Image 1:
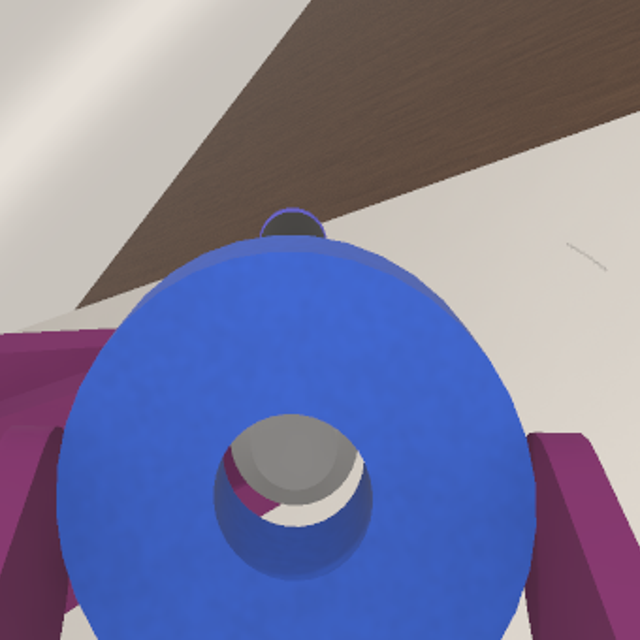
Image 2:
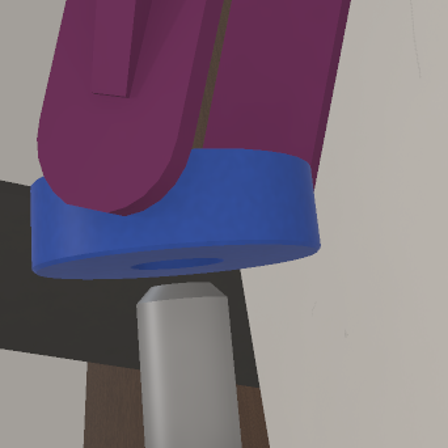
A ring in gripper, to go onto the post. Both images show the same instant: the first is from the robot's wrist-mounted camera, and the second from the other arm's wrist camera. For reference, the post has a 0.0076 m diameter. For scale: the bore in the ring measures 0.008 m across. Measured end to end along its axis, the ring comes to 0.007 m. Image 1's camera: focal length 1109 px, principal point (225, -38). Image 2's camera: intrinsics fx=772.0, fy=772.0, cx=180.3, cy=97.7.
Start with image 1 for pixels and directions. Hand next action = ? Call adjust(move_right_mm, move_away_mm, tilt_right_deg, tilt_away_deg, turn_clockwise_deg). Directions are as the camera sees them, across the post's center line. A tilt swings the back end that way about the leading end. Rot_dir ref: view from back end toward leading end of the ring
adjust(0.1, 0.1, 0, 0, 0)
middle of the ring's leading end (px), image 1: (293, 452)
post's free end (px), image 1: (294, 444)
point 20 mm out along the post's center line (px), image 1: (295, 600)
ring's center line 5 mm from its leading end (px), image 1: (292, 483)
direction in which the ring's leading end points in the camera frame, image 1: [0.06, 0.11, 0.99]
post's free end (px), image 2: (180, 285)
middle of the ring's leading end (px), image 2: (177, 264)
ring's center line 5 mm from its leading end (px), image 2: (172, 205)
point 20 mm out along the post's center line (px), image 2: (163, 60)
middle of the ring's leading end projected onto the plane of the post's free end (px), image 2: (179, 285)
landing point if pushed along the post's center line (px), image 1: (293, 442)
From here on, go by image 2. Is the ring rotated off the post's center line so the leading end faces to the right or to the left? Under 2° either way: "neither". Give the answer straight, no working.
neither
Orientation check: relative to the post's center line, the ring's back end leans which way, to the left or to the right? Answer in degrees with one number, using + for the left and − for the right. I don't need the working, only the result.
-0.2
